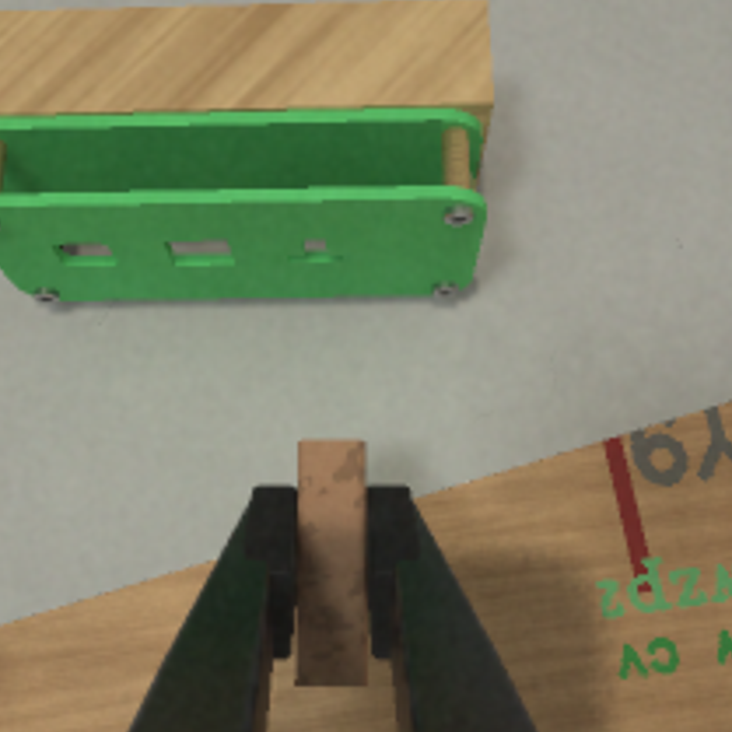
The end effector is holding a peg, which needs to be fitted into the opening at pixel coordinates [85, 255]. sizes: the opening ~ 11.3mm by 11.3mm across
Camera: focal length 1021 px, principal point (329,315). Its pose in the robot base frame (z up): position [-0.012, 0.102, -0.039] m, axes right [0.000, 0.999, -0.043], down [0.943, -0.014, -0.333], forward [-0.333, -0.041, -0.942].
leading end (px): (331,446)
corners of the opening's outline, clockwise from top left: (48,244), (106,243), (120,265), (65,266)
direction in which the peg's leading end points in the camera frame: [0.00, -0.94, 0.33]
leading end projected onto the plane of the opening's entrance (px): (331,209)

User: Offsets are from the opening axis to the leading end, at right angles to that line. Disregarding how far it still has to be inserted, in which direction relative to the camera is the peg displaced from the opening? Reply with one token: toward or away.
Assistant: toward

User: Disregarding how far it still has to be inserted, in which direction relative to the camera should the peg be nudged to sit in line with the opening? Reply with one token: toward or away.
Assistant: away

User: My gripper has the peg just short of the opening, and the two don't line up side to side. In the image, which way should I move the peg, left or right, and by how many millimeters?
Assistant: Left, 45 mm

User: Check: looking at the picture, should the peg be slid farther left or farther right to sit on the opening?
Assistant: Farther left

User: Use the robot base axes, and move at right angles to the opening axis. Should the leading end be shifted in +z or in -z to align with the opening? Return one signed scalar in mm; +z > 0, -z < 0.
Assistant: -19

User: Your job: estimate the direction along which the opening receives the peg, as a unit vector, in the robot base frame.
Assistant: [-1.00, 0.00, 0.00]

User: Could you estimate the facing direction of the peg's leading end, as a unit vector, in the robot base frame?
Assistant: [-1.00, 0.00, 0.00]
